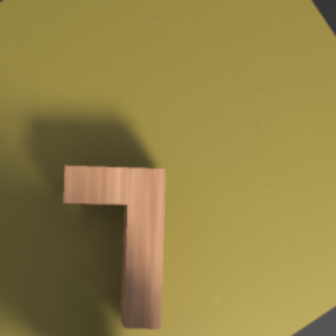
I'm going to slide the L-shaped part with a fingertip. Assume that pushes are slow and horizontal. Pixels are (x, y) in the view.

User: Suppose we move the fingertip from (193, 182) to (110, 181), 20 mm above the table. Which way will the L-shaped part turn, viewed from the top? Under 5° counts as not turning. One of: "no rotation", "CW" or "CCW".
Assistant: CCW
